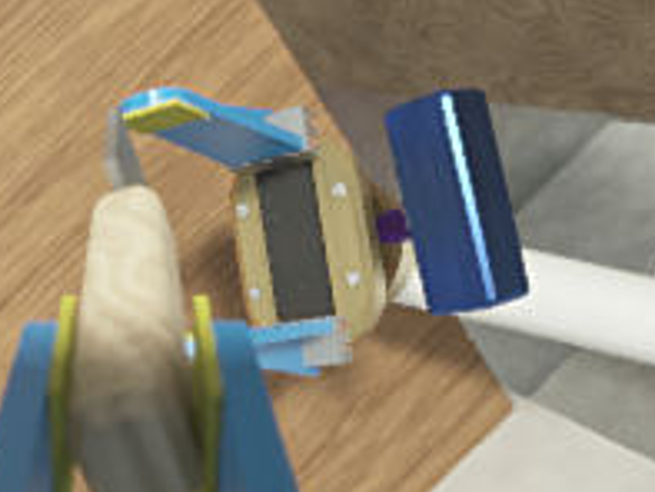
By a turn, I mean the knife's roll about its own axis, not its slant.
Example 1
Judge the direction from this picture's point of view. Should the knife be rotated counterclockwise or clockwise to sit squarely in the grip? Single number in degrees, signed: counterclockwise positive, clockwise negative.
-19
